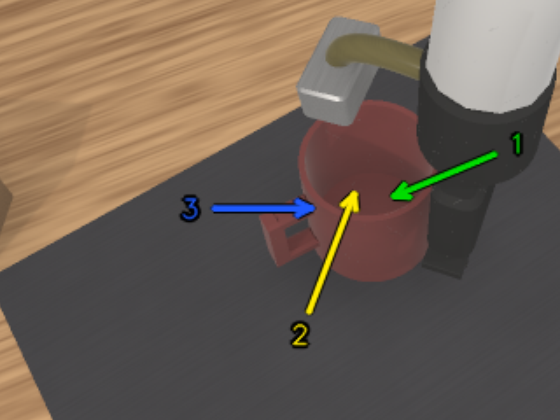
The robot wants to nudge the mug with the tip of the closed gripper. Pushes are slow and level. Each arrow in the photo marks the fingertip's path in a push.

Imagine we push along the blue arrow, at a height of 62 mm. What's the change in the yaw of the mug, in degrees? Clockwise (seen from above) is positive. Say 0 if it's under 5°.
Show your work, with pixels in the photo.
The push goes from (214, 208) to (311, 208).
In the photo, it goes mostly right.
The center of mass is at (362, 203). Projected to the push's height, it's at (360, 178).
The push's line passes below the center of mass.
Pushing right, below the center of mass, turns it counterclockwise.
Answer: -17
